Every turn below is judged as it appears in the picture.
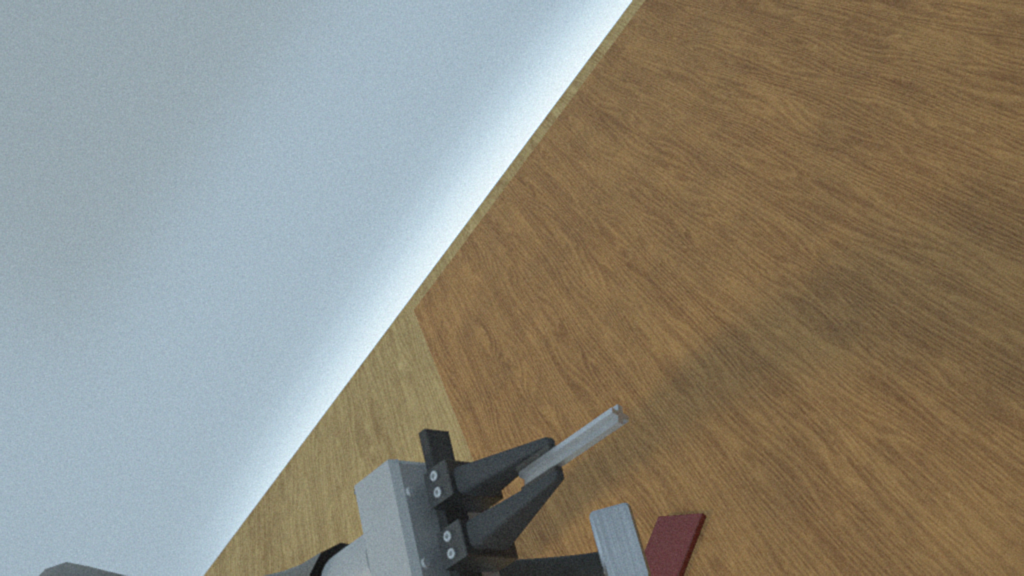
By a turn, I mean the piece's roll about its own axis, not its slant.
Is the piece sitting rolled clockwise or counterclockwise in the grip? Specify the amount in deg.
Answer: 20 degrees clockwise
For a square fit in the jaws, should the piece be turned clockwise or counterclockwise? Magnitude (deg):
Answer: 20 degrees counterclockwise
